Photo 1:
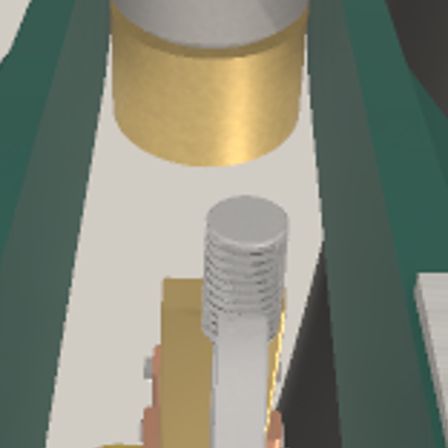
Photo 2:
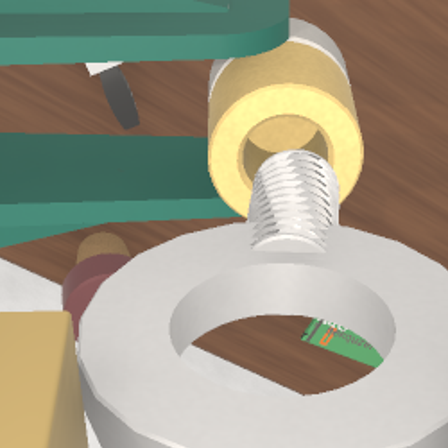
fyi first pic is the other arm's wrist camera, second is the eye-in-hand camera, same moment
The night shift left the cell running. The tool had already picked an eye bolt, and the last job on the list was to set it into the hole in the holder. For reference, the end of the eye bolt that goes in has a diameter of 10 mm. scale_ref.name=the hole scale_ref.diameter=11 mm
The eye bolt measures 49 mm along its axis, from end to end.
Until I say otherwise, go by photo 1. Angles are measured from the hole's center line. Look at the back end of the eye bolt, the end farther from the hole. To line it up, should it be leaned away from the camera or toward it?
Away
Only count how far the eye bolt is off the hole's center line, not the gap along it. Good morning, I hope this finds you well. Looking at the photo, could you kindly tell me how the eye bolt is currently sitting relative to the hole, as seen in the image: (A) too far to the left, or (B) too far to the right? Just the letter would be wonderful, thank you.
B
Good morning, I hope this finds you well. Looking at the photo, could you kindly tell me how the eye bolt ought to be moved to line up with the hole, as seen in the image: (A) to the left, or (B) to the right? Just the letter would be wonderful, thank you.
A
